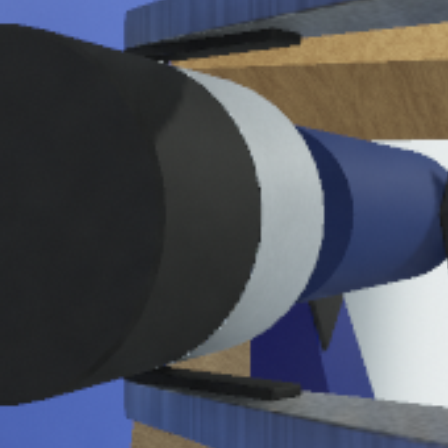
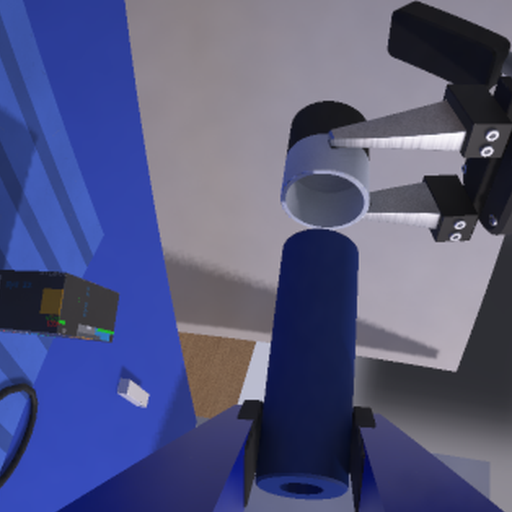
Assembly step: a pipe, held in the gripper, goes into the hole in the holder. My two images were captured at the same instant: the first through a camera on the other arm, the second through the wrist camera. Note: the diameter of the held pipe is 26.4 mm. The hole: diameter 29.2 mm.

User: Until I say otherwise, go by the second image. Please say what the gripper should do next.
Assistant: It's lined up and straight, so guide it straight in.
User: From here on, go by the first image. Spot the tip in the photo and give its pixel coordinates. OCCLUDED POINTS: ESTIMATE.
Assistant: (256, 214)
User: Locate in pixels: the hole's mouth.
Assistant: (185, 214)
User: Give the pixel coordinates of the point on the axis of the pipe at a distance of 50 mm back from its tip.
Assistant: (351, 214)
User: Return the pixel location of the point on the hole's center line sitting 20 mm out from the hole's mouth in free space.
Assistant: (243, 214)
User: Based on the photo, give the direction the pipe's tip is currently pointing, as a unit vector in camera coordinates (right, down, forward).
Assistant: [-0.55, 0.00, -0.84]
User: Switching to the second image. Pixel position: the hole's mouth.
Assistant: (324, 201)
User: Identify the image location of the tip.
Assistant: (320, 253)
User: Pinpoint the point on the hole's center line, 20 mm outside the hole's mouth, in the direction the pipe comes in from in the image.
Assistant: (321, 241)
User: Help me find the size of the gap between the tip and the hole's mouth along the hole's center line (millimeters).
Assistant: 25.8 mm
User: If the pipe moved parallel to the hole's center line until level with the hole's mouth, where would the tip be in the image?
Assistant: (324, 201)
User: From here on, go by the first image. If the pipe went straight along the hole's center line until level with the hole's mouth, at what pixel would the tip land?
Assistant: (184, 214)
